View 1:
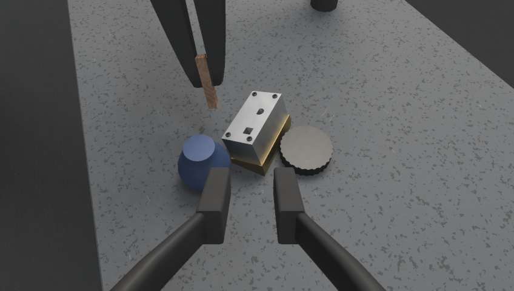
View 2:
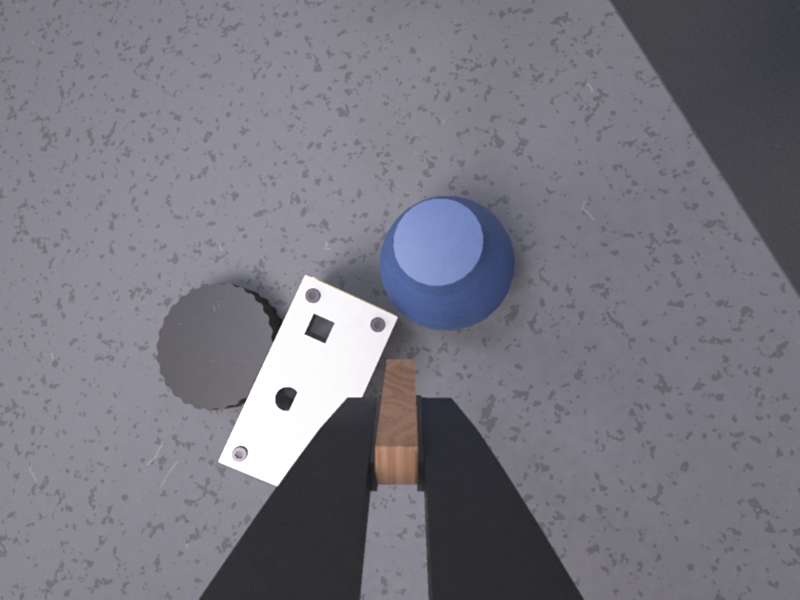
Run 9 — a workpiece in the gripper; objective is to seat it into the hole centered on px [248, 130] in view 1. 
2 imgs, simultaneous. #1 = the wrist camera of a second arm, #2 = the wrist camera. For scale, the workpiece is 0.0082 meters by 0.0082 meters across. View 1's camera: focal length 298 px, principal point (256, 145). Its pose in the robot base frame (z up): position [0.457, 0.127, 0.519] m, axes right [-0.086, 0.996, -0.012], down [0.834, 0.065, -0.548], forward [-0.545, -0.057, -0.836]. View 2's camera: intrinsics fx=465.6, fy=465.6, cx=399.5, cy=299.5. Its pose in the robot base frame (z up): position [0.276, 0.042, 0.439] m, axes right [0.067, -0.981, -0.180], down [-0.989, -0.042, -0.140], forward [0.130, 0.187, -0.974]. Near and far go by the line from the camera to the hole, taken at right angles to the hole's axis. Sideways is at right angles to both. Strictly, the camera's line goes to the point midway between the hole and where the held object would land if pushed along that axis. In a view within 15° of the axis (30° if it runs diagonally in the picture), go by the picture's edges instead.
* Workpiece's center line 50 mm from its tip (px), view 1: (200, 56)
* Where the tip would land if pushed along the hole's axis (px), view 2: (393, 361)
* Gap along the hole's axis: 28.1 mm
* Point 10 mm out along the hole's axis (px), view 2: (317, 329)
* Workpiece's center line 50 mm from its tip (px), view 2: (396, 466)
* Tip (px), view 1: (214, 106)
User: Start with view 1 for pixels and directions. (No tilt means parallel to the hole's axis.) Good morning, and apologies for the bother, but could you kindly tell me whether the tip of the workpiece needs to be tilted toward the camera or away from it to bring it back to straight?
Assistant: Away
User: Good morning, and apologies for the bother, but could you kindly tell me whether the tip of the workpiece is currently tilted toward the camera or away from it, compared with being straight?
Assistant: Toward
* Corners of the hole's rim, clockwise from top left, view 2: (313, 312), (335, 322), (325, 344), (303, 334)
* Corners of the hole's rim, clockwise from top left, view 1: (246, 127), (253, 128), (249, 134), (242, 133)
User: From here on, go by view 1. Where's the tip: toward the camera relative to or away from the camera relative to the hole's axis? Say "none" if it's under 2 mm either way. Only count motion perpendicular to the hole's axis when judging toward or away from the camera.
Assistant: Away
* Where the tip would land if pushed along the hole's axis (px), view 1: (224, 126)
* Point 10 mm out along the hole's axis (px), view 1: (244, 123)
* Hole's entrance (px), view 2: (319, 328)
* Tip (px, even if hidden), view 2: (400, 371)
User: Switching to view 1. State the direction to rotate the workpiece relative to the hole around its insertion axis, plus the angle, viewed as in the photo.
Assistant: clockwise, 25°
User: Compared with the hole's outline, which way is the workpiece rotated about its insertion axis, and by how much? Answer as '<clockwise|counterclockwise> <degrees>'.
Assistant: counterclockwise 25
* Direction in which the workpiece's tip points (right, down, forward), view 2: [0.02, -0.22, 0.98]
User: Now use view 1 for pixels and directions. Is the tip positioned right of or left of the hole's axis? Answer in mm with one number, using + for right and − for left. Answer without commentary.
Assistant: -19.3
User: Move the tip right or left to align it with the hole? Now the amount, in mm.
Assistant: Right, 19.3 mm
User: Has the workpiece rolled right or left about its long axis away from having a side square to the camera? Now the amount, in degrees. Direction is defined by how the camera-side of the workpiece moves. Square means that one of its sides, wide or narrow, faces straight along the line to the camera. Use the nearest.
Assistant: Can't tell exactly from this view: somewhere between 31° left and 10° right. I'd look again from closer, or from another side.
